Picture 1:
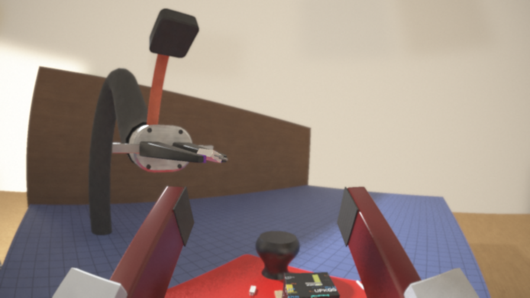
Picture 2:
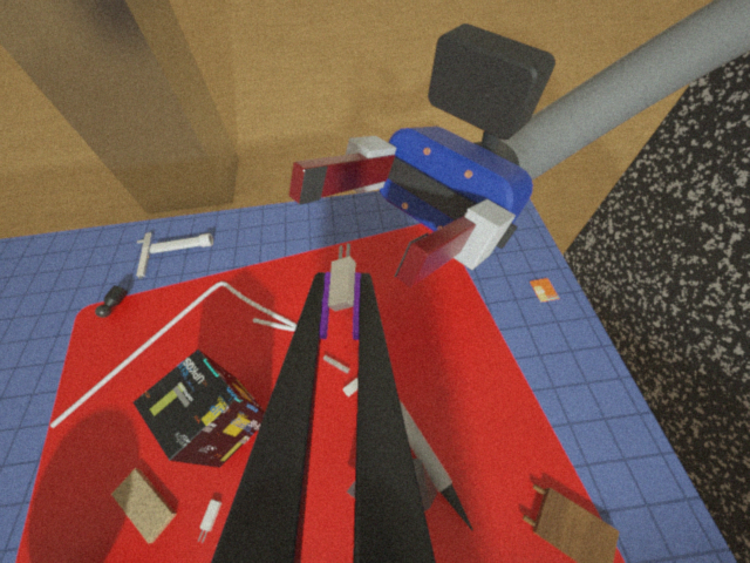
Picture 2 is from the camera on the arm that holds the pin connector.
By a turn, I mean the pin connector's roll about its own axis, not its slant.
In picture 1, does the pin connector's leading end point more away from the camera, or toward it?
toward
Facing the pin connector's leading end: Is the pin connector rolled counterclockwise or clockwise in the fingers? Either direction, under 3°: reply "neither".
clockwise
